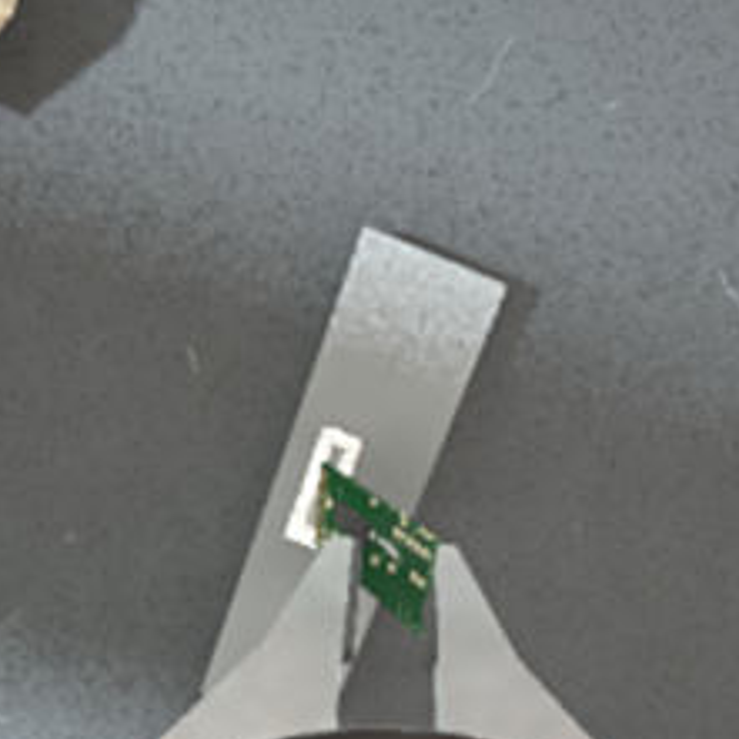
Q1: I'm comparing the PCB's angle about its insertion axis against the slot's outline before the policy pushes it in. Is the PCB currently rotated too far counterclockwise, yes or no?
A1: Yes.
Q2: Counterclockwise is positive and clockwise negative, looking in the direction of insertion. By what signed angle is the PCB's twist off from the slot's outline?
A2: +16°
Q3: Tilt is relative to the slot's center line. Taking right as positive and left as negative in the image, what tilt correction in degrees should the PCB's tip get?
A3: 31°
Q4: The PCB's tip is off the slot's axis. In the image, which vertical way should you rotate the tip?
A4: Down
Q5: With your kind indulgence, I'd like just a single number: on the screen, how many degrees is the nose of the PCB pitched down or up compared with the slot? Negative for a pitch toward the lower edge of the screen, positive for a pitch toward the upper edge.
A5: +11°
